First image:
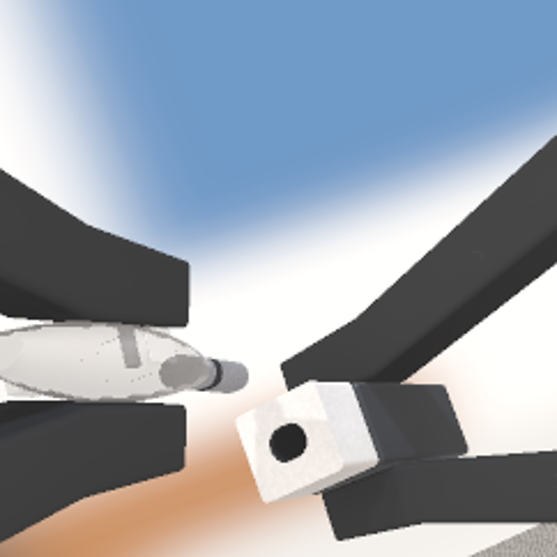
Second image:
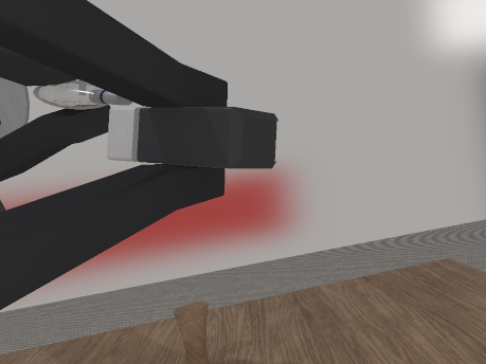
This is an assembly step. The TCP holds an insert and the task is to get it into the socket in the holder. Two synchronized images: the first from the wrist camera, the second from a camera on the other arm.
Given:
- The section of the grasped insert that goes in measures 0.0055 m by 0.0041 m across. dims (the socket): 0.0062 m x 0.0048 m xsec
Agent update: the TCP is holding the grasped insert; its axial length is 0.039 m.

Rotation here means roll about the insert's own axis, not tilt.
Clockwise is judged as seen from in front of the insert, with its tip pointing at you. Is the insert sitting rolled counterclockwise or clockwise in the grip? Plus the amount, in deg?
20.3° clockwise
